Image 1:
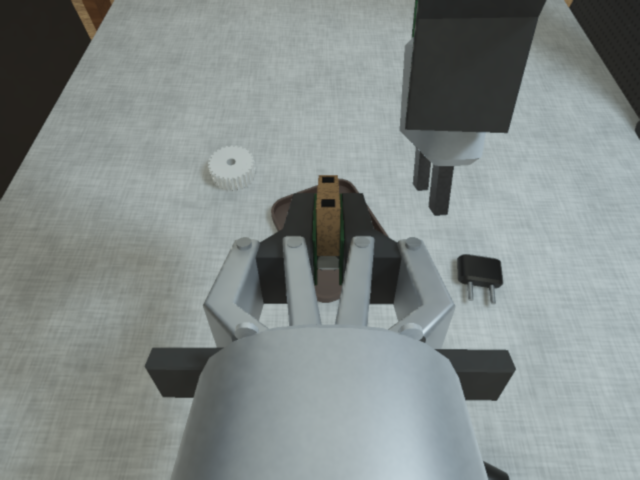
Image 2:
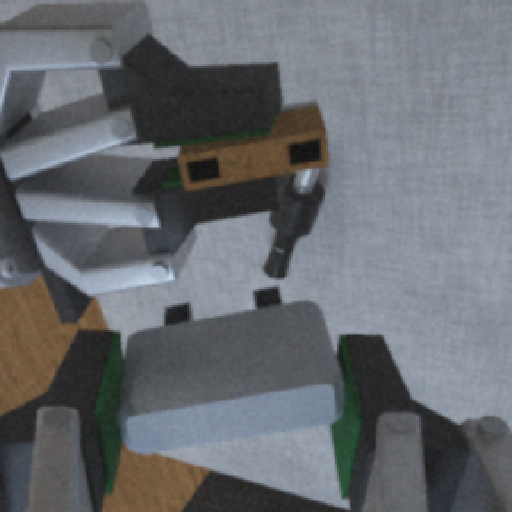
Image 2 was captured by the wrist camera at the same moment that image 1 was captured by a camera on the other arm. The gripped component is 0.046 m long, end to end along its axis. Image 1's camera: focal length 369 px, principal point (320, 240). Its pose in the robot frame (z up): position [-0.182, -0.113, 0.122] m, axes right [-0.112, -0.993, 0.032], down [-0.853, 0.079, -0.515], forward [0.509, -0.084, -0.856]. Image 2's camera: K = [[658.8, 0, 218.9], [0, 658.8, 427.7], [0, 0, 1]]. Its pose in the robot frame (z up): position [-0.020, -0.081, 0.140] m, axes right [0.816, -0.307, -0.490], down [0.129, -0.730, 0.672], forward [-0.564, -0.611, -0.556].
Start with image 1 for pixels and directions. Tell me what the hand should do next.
Swing the gripped component's back end 3° closer to the camera, pivoting on its tip. Move the gripped component 33.3 mm left and 8.0 mm farther from the camera. Then slide it straight in.

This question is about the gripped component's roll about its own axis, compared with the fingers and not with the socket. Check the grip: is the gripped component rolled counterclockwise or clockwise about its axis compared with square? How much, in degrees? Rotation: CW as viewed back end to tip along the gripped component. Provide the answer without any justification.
Counterclockwise, 11°

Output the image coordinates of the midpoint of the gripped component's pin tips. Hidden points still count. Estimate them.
(428, 199)

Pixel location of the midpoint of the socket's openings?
(328, 190)

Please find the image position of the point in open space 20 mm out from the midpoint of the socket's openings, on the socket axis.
(328, 133)

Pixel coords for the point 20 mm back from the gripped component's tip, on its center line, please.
(434, 135)

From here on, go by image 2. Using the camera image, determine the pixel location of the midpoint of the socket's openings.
(253, 161)

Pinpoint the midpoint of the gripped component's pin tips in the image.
(222, 302)

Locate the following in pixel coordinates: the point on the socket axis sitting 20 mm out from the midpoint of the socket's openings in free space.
(255, 198)

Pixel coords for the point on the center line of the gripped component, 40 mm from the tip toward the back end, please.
(229, 400)

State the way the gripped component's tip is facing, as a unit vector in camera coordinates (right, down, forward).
[-0.03, -0.64, 0.77]

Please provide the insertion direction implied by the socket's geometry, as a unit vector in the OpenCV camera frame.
[0.02, -0.66, 0.75]

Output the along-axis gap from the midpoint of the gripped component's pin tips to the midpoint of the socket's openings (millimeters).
1.9 mm

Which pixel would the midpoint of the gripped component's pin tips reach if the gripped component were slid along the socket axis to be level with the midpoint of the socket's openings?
(222, 298)

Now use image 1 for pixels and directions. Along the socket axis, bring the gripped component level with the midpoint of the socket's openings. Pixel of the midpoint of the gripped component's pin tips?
(427, 204)

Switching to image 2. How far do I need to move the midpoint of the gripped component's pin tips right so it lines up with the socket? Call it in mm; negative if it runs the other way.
7.0

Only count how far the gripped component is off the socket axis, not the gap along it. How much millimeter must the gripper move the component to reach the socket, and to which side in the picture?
7.0 mm to the right
